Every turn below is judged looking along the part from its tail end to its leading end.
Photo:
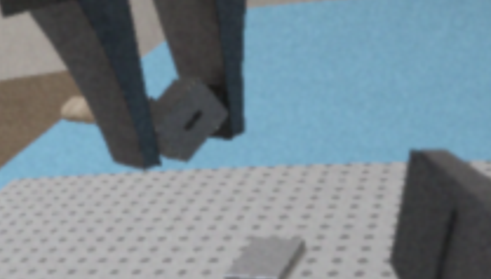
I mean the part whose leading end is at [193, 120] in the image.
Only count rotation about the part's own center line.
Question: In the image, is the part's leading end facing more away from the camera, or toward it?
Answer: toward
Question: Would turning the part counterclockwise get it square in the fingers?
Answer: yes
